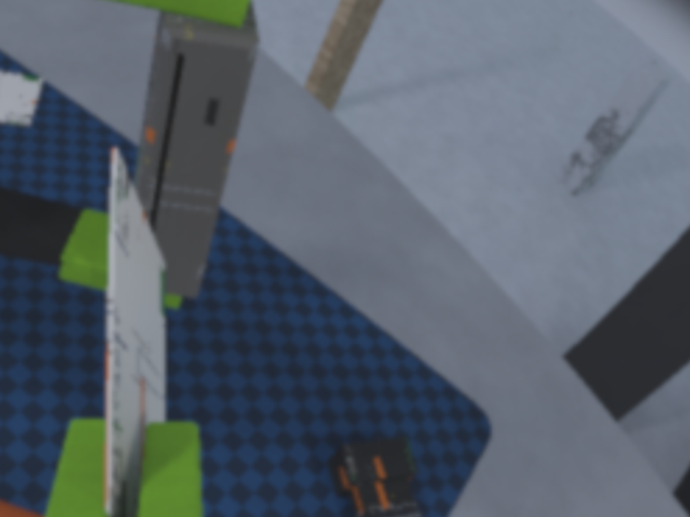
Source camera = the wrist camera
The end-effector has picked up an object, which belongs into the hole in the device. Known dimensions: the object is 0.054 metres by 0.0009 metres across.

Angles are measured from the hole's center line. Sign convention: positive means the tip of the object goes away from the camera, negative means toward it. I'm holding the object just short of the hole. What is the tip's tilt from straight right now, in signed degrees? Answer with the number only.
-25
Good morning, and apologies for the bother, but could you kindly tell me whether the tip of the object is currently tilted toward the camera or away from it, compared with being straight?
Toward
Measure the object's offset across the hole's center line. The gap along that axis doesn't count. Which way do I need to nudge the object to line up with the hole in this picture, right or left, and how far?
Right, 3.5 mm
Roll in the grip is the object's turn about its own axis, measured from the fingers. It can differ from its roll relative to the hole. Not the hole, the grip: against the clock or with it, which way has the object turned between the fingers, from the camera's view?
against
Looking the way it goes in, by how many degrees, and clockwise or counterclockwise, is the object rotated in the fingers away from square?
It's rotated 8° counterclockwise away from square.
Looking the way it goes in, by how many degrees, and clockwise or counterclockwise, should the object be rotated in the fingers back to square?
It should be rotated 8° clockwise back to square.
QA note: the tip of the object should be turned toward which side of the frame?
Right
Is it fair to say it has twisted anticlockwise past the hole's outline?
Yes
